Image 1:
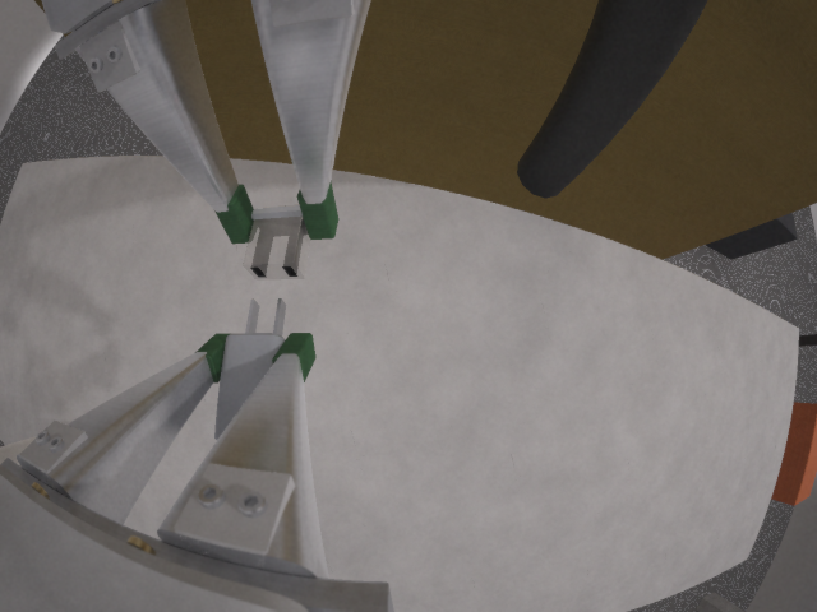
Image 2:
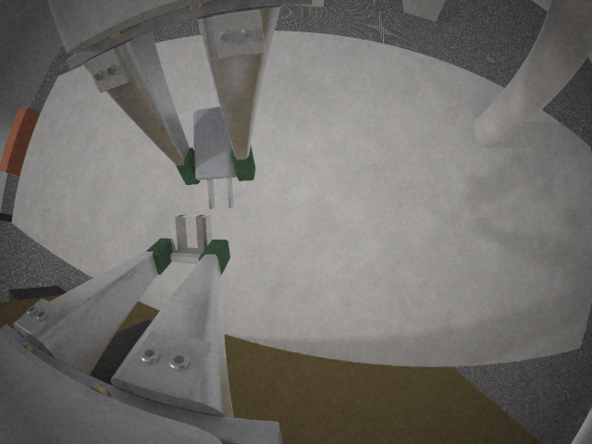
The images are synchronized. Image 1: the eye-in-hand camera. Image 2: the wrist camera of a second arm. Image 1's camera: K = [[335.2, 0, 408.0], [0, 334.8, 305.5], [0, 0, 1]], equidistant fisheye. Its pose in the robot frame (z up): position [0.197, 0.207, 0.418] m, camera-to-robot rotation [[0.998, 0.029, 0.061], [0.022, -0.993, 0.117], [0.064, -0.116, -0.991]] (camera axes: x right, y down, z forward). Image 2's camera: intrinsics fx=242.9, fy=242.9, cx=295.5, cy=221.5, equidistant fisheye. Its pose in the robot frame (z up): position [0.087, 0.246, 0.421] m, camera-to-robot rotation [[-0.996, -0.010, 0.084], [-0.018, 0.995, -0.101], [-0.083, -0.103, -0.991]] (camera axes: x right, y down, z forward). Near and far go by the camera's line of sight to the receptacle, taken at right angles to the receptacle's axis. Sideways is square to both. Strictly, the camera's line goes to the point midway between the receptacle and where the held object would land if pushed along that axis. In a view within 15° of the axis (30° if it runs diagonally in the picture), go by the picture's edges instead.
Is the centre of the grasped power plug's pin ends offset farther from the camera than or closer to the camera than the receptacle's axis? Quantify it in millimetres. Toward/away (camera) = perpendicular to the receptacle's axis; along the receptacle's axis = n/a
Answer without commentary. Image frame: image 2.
Farther, 17.1 mm

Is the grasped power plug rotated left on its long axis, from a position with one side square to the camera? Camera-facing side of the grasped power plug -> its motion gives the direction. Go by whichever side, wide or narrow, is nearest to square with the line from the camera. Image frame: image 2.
Yes

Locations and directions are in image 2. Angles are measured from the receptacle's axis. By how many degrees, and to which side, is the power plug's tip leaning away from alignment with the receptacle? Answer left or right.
3 degrees, right

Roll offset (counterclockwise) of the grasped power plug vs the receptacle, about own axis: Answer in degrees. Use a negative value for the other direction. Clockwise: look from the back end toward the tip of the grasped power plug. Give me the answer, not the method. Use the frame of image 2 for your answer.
0

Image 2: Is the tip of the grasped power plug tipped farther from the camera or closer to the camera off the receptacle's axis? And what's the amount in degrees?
Farther, 4°

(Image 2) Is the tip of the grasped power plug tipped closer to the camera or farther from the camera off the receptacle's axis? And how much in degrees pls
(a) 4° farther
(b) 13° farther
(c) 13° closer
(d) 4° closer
a
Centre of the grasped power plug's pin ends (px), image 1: (268, 301)
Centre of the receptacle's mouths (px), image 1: (273, 272)
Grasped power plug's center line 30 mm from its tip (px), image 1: (259, 370)
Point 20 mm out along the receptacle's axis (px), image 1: (265, 325)
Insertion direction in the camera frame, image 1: [0.01, -0.94, 0.35]
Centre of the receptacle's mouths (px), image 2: (190, 215)
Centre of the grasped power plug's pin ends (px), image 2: (221, 207)
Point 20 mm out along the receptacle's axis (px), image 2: (189, 179)
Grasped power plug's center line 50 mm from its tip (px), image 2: (217, 127)
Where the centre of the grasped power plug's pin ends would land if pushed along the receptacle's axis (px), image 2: (221, 211)
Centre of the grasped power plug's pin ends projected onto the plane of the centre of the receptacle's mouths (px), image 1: (269, 296)

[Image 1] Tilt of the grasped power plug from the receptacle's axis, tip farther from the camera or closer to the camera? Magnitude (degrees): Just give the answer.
Farther, 5°
